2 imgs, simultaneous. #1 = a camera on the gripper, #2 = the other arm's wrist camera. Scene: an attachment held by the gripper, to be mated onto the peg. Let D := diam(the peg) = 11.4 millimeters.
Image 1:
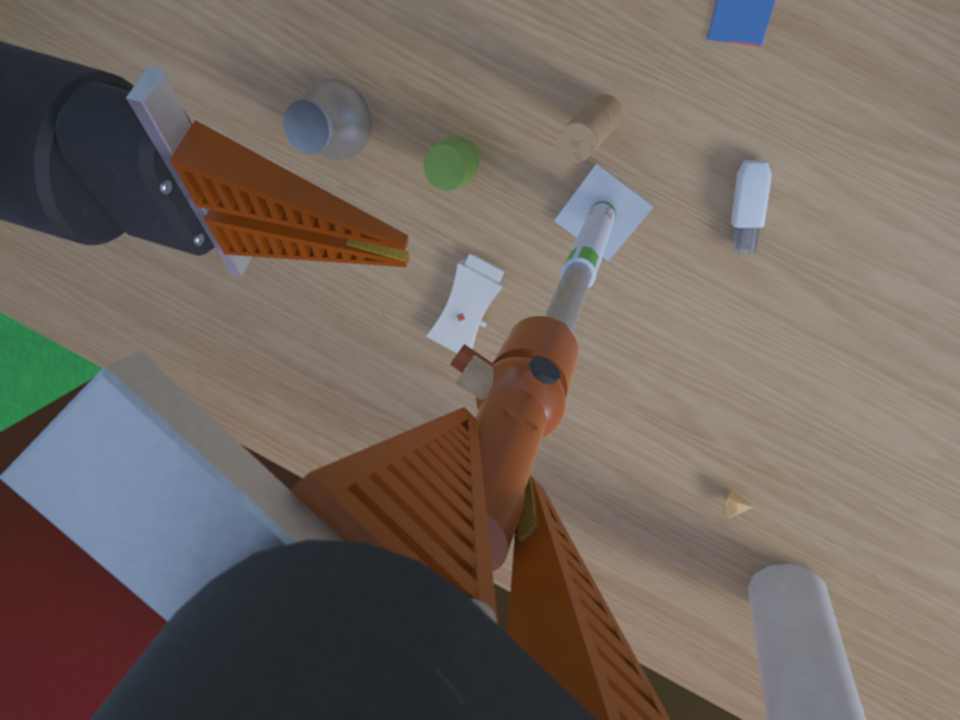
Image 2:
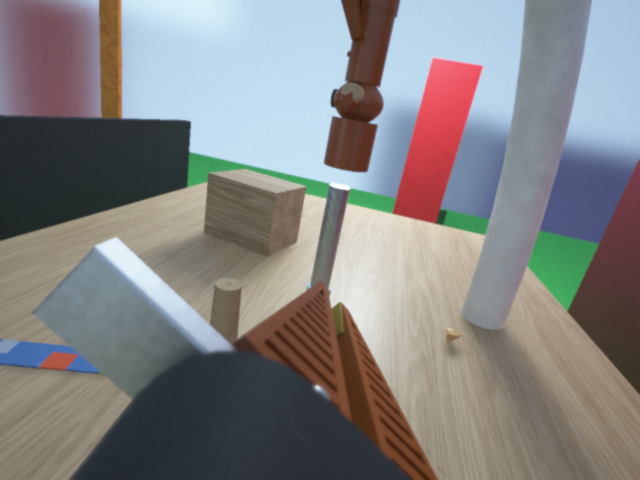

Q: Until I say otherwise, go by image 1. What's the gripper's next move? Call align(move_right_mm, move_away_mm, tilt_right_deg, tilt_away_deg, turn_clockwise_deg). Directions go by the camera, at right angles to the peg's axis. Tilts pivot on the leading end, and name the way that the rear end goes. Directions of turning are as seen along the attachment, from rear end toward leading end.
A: align(1.8, -1.0, 0, 0, 0)
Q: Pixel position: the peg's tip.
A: x=553, y=335
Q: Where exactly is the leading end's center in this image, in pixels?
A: x=541, y=349
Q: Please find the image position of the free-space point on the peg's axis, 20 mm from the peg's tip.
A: x=542, y=362
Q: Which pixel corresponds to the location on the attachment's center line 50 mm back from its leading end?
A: x=504, y=436
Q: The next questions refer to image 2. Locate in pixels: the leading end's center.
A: x=345, y=167
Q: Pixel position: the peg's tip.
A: x=339, y=186
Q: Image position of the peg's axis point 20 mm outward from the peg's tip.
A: x=347, y=148
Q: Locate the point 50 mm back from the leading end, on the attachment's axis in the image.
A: x=366, y=62
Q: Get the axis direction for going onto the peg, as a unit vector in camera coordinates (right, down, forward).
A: [-0.18, 0.93, 0.33]
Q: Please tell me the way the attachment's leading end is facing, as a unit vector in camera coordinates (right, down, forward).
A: [-0.18, 0.93, 0.33]
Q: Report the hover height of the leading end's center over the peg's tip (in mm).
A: 10.6 mm
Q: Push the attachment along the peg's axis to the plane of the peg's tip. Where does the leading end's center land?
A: x=341, y=187
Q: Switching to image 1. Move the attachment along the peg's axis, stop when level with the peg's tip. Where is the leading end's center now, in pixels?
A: x=547, y=335
